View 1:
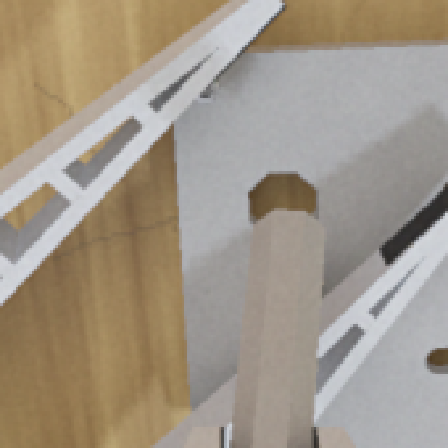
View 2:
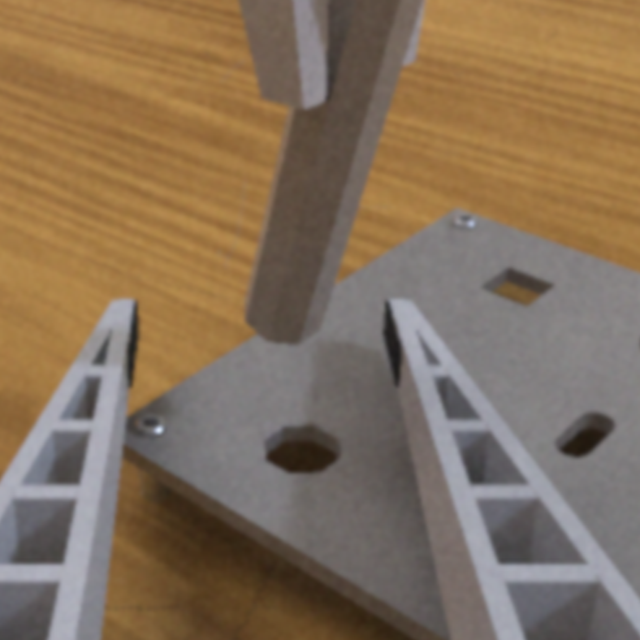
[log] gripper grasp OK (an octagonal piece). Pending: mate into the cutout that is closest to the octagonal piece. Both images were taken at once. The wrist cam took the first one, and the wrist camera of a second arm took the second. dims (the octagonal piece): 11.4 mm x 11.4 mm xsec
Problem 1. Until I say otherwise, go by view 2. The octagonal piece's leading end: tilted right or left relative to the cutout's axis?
left
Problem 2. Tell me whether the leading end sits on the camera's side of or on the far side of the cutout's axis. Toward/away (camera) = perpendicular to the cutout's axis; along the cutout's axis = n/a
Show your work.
View 2: leading end at (281, 317), cutout at (301, 447)
View 1: leading end at (289, 234), cutout at (282, 205)
Let g be the gap along the axis, d the offset away from view 2's camera, and s the offset to the right in view 2
s ≈ -3.5 mm
In view 2 it looks 19.6 mm out along the axis: 0.78 g + 0.63 d + 0.01 s = 19.6
In view 1 it looks 4.7 mm out along the axis: 0.39 g - 0.53 d + 0.75 s = 4.7
Solving: g = 22.8 mm, d = 2.9 mm
Answer: far side
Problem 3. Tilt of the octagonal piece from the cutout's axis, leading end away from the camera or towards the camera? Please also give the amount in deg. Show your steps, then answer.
If it were straight, the octagonal piece would be seen about 57° from end-on
It's seen about 42° from end-on
Its tail end leans 57 - 42 = 15° towards the camera, so its leading end points away from the camera
Answer: away, 15°
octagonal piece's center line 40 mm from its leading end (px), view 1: (273, 424)
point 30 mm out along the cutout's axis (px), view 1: (290, 281)
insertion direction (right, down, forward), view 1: [0.00, -0.55, 0.83]
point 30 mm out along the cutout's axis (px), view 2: (305, 287)
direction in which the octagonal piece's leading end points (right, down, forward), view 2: [-0.14, 0.63, 0.76]
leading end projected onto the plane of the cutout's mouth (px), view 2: (280, 435)
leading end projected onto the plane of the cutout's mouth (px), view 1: (283, 180)
